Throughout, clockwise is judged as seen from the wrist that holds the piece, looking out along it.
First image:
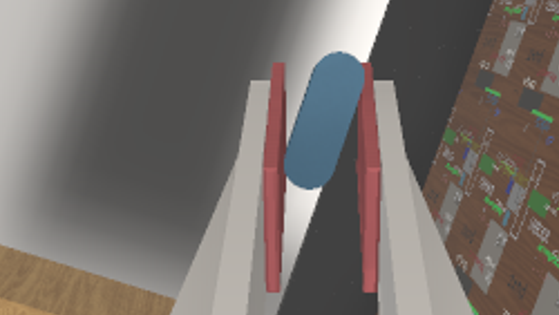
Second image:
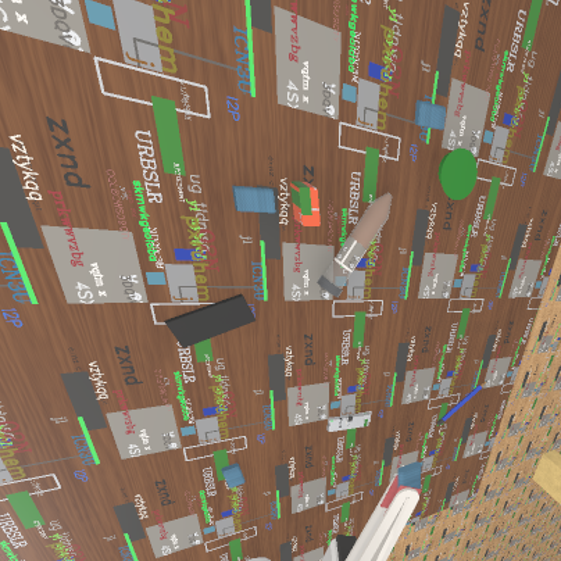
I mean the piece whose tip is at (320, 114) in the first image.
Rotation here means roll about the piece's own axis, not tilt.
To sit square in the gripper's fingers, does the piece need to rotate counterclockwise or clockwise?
Counterclockwise
